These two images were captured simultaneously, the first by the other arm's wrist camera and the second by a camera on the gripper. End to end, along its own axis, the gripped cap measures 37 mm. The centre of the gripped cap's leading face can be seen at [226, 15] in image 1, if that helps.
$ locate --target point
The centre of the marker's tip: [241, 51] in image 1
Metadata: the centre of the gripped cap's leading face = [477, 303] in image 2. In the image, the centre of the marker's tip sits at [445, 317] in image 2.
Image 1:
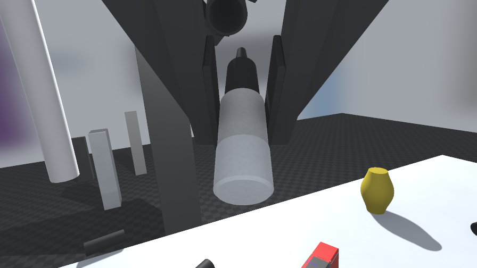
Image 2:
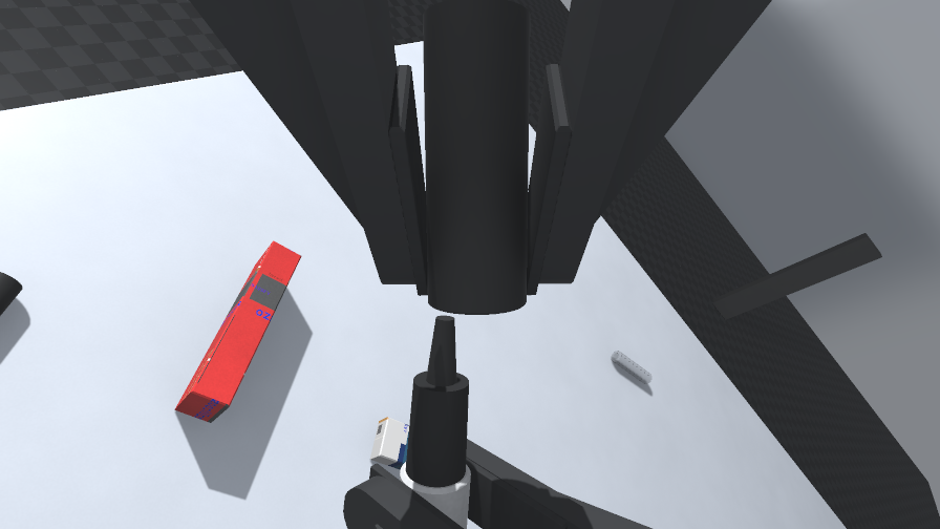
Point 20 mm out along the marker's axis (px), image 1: [241, 23]
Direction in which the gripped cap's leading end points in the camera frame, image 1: [0.05, 0.72, -0.69]
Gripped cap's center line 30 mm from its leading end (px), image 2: [476, 76]
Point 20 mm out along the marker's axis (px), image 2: [453, 191]
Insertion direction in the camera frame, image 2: [-0.07, 0.99, 0.15]
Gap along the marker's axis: 5.1 mm
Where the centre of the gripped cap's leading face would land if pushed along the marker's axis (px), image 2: [474, 338]
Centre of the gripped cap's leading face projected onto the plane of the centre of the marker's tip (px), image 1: [226, 22]
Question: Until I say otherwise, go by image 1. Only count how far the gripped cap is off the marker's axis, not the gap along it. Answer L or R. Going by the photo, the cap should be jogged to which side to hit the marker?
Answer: R
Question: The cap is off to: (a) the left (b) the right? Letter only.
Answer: a
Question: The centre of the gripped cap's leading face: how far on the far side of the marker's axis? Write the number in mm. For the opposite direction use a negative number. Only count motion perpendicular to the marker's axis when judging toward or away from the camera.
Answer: -9.6
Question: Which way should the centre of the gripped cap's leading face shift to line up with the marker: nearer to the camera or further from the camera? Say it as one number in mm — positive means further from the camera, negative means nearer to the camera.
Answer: 9.6
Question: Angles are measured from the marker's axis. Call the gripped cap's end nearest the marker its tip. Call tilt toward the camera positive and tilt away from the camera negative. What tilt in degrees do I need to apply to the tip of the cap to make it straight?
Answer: -3°
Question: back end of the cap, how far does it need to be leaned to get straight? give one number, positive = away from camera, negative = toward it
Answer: -3°
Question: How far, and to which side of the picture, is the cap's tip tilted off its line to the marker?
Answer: 3° to the right
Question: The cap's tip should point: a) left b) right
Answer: a
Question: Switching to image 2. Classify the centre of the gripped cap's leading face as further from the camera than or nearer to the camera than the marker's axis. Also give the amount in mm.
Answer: Nearer, 9.9 mm
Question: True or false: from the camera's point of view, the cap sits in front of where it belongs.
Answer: True
